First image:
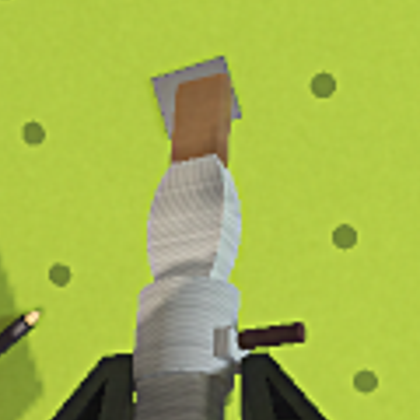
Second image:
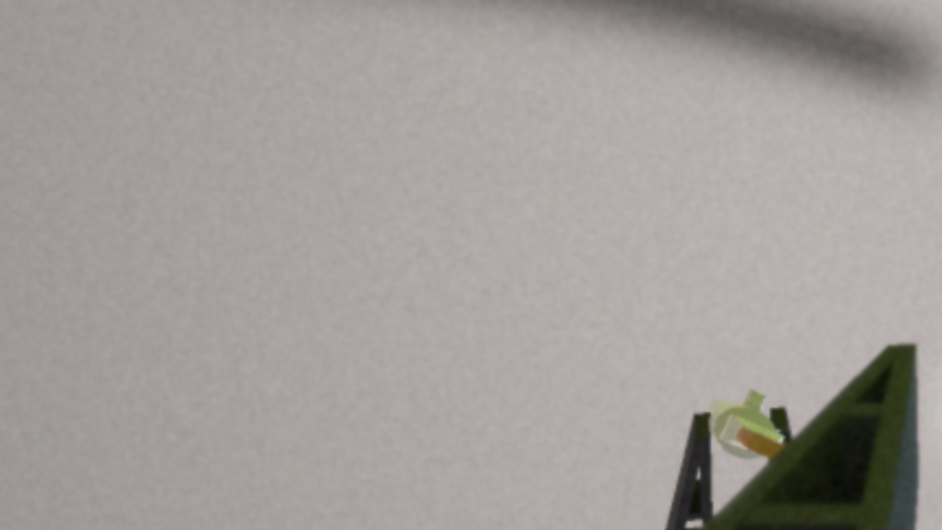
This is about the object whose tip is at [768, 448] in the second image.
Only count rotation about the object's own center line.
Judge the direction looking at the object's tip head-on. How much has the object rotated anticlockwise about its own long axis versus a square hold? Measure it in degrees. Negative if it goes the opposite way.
-27
